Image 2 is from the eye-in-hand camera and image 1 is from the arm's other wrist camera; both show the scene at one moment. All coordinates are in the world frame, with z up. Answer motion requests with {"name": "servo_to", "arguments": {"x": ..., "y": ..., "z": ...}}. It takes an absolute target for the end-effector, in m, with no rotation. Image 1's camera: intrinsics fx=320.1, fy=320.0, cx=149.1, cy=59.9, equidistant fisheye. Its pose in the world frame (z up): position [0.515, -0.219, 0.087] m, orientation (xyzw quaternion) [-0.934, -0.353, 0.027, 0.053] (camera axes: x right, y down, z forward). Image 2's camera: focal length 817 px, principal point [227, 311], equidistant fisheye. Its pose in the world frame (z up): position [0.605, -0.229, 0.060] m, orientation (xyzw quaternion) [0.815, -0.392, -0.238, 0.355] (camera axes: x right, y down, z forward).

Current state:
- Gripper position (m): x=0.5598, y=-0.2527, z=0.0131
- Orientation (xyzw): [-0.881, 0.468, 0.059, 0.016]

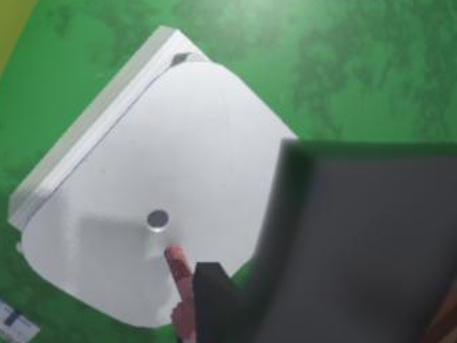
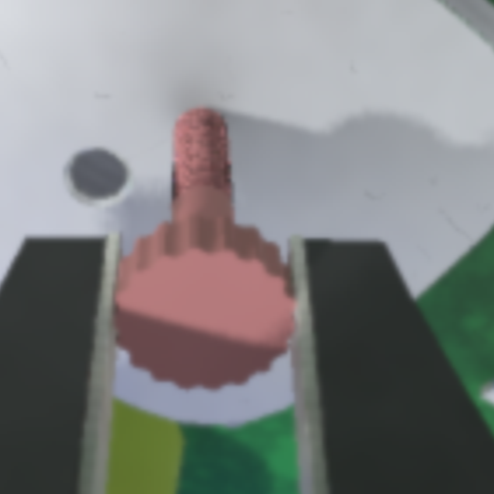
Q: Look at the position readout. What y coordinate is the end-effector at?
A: -0.2527 m
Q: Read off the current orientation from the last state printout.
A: [-0.881, 0.468, 0.059, 0.016]
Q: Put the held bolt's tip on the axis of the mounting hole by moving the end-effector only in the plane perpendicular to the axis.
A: {"name": "servo_to", "arguments": {"x": 0.5480, "y": -0.2466, "z": 0.0156}}
